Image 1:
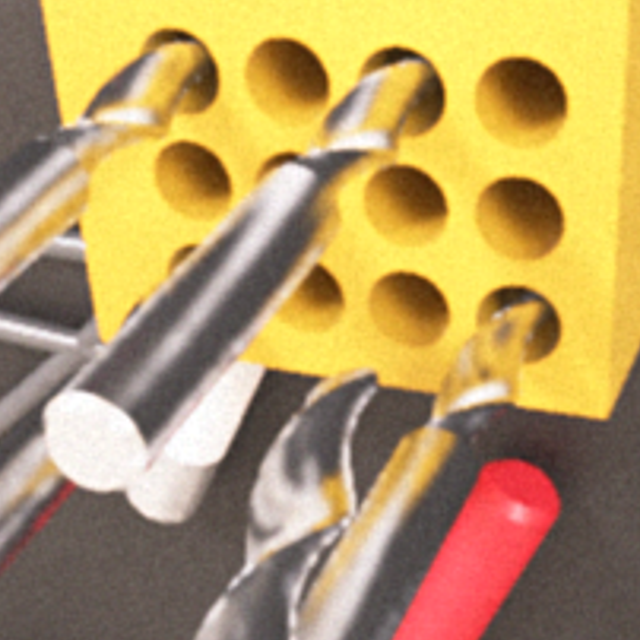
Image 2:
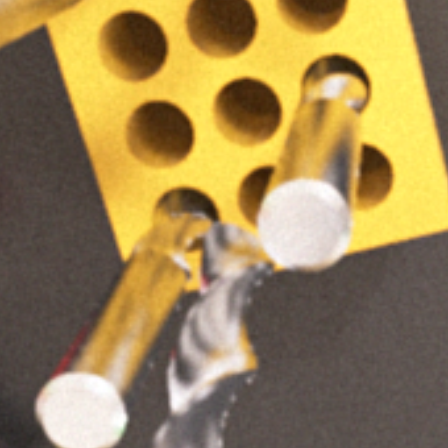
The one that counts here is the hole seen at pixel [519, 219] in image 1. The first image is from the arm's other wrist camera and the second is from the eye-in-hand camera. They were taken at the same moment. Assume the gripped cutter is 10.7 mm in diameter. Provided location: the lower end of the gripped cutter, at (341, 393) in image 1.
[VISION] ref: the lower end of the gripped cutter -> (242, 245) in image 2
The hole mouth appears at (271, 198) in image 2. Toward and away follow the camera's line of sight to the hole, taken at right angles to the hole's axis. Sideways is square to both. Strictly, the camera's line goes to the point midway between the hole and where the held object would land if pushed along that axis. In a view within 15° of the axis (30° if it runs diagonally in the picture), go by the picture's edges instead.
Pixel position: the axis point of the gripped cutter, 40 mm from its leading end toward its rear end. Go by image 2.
(206, 403)
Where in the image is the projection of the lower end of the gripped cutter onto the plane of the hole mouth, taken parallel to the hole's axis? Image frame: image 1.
(474, 201)
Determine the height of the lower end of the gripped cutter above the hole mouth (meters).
0.0496 m
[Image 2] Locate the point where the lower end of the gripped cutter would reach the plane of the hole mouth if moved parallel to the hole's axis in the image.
(272, 163)
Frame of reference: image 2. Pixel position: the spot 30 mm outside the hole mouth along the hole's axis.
(255, 248)
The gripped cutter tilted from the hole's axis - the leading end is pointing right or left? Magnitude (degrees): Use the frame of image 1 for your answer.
left, 9°
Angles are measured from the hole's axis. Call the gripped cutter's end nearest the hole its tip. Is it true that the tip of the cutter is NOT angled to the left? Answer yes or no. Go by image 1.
no
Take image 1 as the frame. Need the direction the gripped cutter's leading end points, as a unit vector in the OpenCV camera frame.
[0.20, -0.64, 0.74]
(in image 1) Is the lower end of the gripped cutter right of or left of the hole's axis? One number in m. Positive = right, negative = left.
-0.0063
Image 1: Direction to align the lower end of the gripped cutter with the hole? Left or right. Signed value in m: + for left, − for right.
-0.0063
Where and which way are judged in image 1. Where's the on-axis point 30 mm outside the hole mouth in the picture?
(449, 329)
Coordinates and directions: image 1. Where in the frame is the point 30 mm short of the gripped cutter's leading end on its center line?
(280, 570)
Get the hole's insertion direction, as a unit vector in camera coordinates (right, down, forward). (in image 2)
[0.06, -0.31, 0.95]
